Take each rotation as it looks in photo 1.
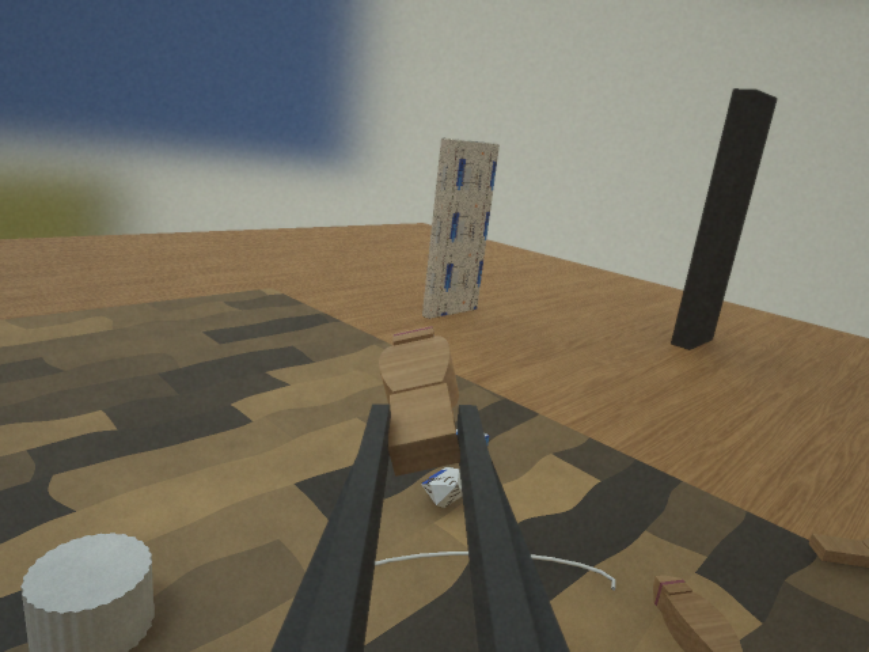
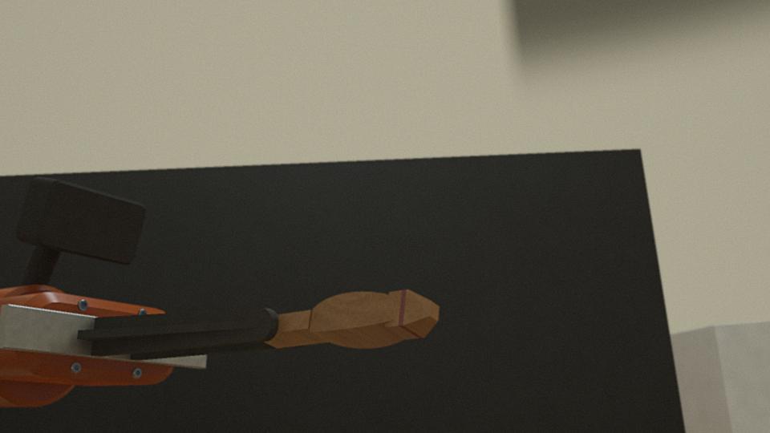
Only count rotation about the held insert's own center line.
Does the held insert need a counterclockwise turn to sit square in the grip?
no
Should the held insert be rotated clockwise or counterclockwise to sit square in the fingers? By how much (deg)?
clockwise, 13°
